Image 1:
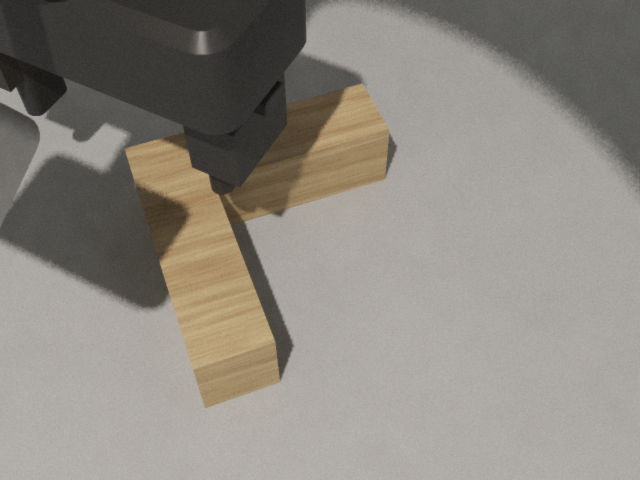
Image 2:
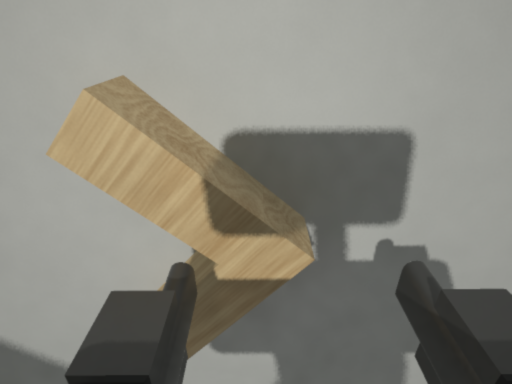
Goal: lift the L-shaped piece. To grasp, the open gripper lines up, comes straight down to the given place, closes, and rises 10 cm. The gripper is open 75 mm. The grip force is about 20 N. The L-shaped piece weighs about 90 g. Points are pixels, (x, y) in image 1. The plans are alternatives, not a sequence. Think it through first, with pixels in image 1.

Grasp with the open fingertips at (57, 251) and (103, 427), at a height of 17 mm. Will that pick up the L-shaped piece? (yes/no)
Way in: clear.
Between the pads: nothing. They close 23 mm to the side of it.
Answer: no

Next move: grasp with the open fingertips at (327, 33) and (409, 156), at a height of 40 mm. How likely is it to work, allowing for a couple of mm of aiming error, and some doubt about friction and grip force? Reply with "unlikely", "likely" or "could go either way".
Way in: clear.
Between the pads: nothing. They close 9 mm short of it.
Answer: unlikely
